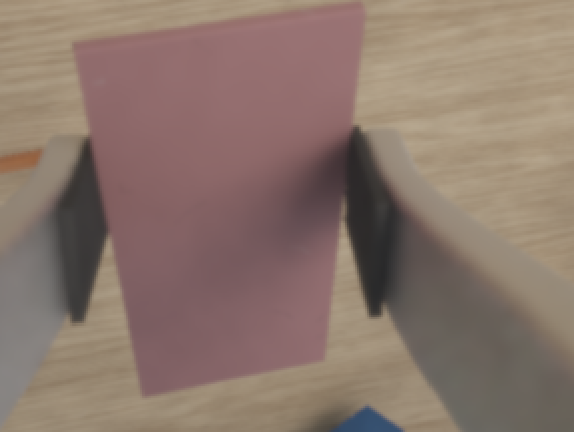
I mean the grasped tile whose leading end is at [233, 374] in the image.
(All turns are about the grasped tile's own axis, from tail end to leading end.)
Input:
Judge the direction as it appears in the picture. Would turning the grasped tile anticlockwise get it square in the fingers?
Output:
no

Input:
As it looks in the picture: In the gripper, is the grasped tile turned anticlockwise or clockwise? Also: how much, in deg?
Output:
anticlockwise, 12°

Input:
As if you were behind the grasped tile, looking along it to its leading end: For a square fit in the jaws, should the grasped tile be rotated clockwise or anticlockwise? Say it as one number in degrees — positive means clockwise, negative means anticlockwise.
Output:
+12

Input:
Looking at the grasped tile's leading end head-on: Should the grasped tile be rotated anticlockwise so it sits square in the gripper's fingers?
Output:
yes
